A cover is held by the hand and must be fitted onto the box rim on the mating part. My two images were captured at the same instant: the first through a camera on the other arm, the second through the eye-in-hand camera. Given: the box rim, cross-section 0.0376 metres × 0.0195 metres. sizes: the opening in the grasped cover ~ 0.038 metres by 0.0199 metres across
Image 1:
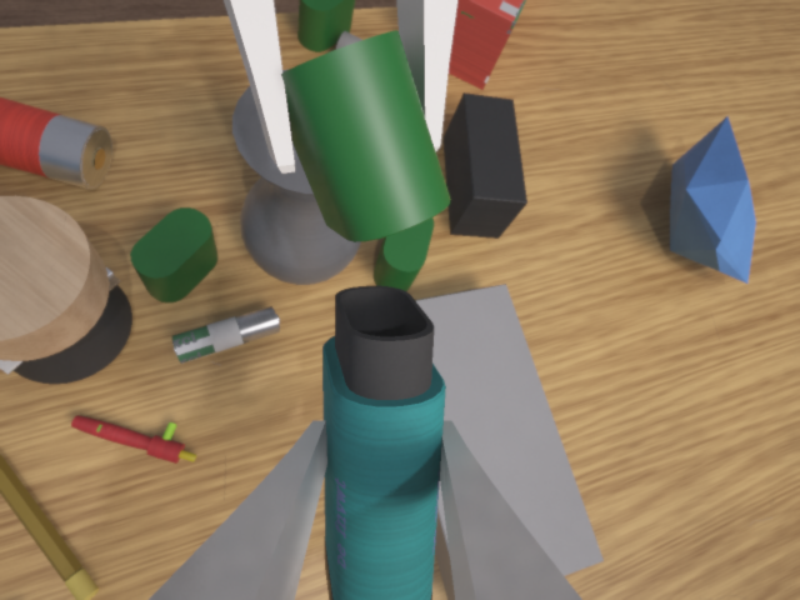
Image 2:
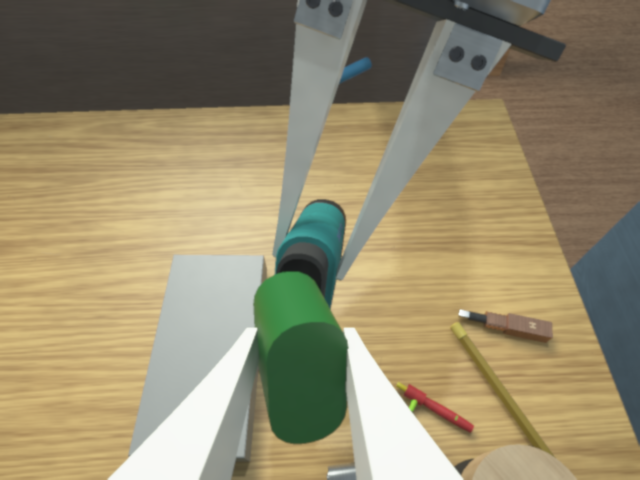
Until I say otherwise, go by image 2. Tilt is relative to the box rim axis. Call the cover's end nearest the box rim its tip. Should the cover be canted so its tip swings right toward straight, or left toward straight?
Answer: Right

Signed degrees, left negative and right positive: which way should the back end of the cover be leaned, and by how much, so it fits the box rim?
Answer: -21°

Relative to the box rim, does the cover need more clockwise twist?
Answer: Yes.

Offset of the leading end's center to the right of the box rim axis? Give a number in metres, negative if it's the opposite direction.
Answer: 0.0000

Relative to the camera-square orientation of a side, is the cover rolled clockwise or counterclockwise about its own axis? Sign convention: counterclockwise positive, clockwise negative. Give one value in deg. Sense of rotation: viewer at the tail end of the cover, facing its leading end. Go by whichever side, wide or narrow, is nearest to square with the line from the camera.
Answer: -15

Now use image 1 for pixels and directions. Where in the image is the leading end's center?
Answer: (383, 213)

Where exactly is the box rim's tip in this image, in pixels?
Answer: (381, 309)

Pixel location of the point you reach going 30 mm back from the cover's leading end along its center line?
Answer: (332, 74)

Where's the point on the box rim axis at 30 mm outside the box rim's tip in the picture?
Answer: (384, 179)

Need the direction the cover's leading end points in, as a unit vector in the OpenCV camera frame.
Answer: [0.33, 0.87, 0.37]

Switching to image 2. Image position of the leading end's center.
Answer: (287, 325)

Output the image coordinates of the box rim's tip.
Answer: (298, 297)

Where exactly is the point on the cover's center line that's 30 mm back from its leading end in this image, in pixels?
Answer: (306, 380)

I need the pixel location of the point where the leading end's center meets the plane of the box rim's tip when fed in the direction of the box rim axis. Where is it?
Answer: (298, 297)

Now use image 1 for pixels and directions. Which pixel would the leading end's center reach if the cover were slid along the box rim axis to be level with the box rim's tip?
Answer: (381, 309)
